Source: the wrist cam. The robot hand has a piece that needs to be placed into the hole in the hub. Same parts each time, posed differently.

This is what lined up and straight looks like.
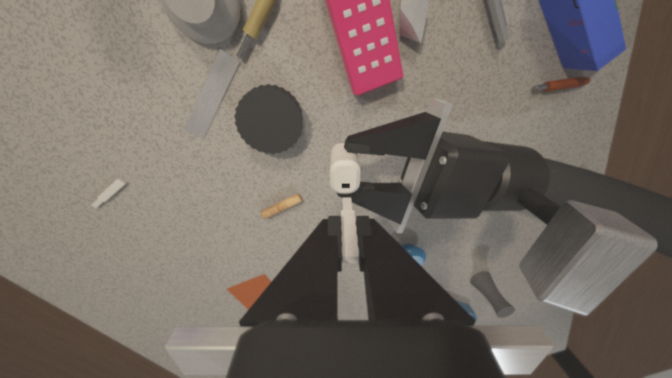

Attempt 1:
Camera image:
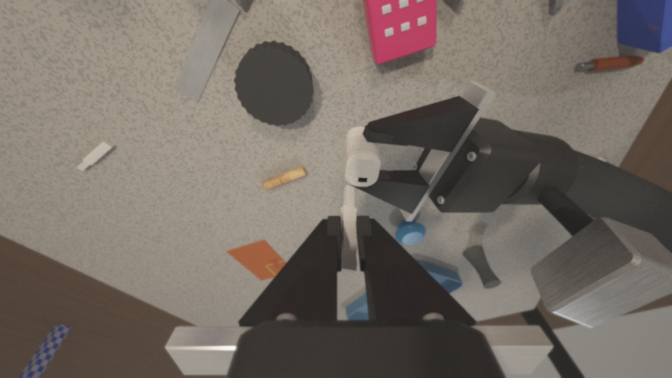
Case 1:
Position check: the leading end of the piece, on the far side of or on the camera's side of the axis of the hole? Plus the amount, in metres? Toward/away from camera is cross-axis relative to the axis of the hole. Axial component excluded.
Camera's side, 0.001 m
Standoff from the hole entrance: 0.006 m

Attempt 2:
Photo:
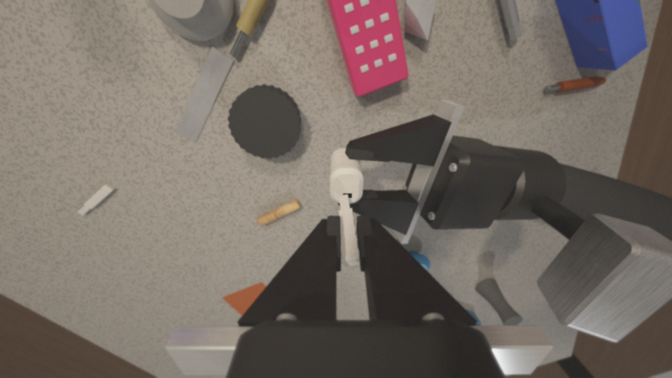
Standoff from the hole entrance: 0.001 m

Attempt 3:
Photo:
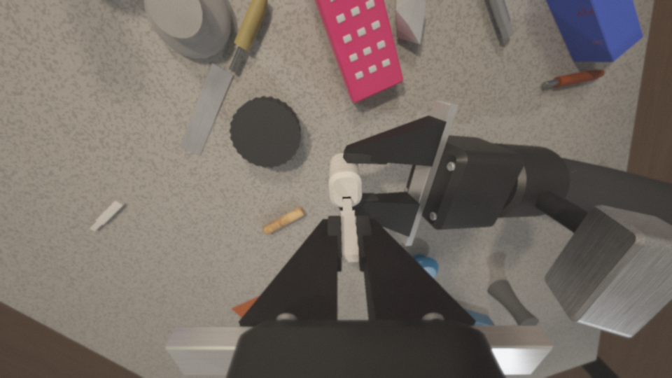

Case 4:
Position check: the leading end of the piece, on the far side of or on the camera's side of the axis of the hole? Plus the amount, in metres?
0.000 m
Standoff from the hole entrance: 0.002 m

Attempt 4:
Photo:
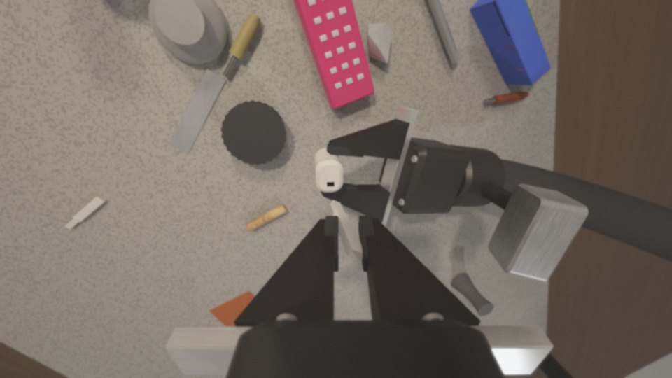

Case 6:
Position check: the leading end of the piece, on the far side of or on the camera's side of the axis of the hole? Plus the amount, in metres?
Camera's side, 0.001 m
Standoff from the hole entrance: 0.029 m

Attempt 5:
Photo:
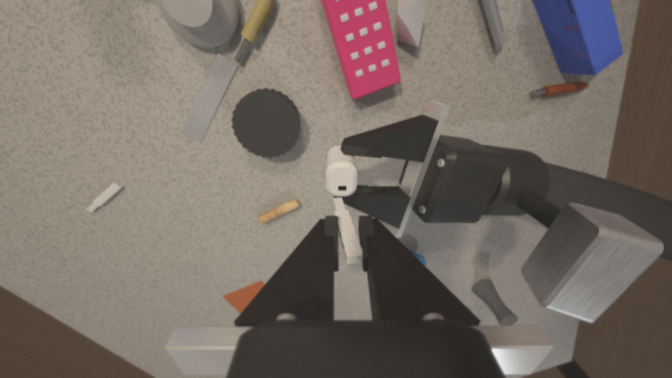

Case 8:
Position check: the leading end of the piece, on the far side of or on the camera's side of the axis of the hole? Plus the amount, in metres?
0.000 m
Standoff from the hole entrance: 0.012 m

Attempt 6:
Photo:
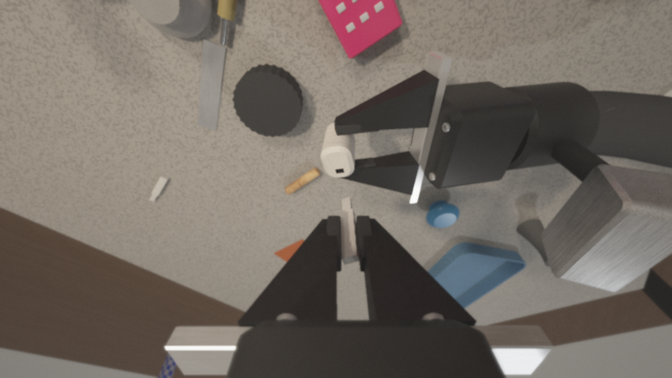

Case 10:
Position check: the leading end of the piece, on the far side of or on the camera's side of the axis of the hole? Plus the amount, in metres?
Far side, 0.005 m
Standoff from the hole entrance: 0.018 m

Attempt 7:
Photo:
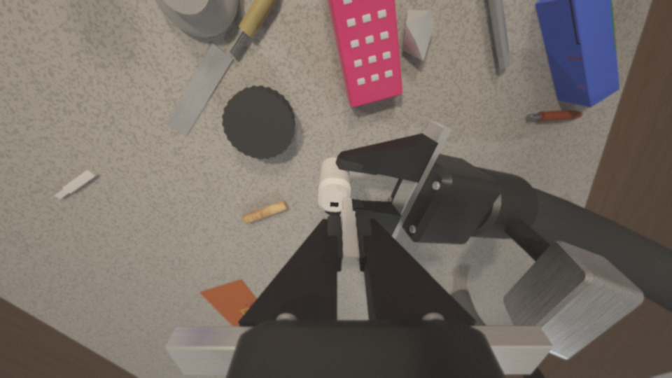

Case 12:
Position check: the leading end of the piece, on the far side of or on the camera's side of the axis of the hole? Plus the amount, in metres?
Camera's side, 0.005 m
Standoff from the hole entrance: 0.003 m
